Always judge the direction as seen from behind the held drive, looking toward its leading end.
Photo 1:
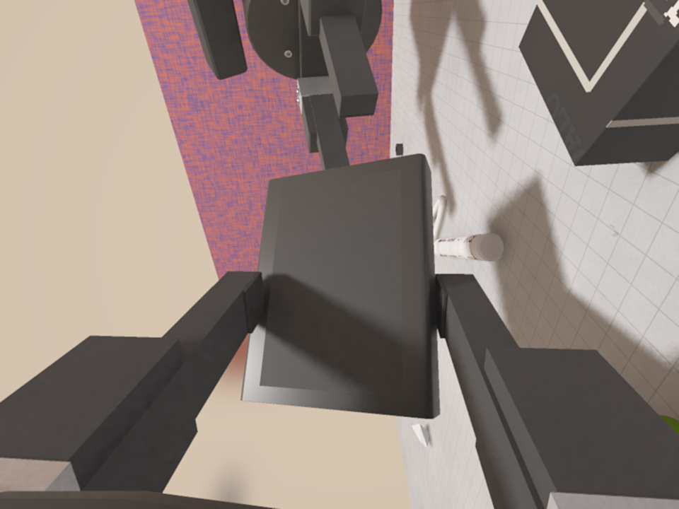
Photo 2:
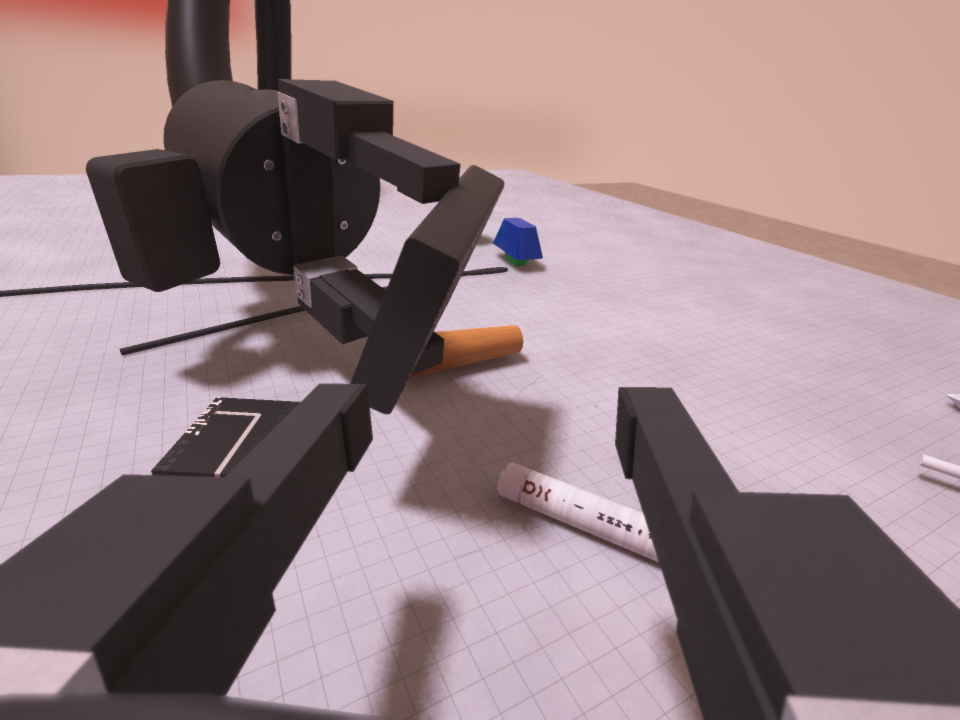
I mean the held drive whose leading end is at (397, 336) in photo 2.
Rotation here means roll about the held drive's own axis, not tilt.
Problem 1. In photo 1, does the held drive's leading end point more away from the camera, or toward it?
Away

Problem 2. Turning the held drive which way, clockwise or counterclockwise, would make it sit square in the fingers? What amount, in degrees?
Clockwise, 18 degrees
